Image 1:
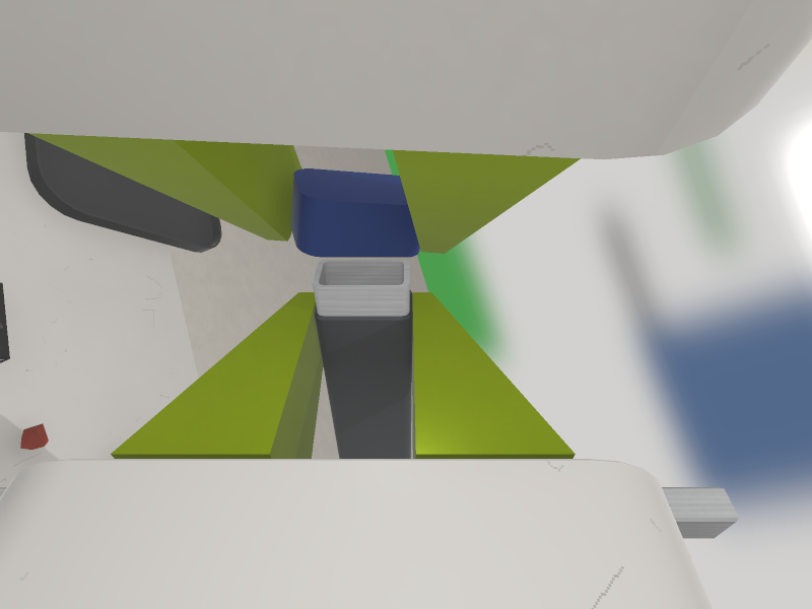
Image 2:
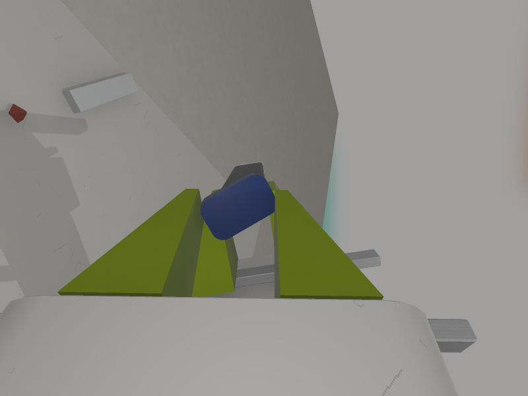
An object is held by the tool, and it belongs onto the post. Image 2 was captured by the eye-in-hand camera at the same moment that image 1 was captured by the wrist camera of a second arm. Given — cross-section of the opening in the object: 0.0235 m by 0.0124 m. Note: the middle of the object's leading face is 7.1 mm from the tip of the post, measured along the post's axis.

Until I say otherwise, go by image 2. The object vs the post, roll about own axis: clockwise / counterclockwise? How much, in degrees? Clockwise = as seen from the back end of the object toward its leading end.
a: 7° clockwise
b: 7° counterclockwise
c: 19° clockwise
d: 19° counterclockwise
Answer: d
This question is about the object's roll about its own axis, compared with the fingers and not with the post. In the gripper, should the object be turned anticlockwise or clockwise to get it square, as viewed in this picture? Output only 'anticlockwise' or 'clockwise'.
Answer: clockwise
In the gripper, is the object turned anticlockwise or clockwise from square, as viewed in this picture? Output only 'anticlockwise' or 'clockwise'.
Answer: anticlockwise
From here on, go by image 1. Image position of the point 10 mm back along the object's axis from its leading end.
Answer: (362, 198)
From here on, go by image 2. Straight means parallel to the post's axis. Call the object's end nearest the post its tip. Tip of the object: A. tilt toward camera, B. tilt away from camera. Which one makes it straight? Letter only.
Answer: A
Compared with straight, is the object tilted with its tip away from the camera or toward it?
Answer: It's tilted with its tip away from the camera.
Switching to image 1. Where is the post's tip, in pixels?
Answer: (362, 272)
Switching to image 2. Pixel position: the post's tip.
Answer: (241, 205)
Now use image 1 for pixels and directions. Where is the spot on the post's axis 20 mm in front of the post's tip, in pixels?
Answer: (356, 193)
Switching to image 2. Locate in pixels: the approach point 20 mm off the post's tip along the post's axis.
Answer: (238, 219)
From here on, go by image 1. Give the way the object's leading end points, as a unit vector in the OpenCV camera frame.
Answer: [-0.19, 0.81, 0.56]
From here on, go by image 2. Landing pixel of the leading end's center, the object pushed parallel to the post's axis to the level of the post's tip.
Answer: (237, 199)
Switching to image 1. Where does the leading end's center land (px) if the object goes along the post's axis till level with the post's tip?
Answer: (358, 264)
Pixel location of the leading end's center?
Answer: (356, 238)
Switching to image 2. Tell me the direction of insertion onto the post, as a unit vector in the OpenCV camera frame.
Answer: [-0.02, -0.24, 0.97]
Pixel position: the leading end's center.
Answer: (236, 202)
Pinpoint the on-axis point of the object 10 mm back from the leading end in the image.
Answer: (239, 206)
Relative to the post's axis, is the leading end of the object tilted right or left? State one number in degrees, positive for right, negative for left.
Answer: -8
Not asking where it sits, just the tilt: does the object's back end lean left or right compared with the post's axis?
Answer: right
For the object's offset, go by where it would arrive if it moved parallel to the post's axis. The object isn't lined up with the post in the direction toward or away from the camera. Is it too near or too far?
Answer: Too near
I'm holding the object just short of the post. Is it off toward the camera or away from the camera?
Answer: It's off toward the camera.
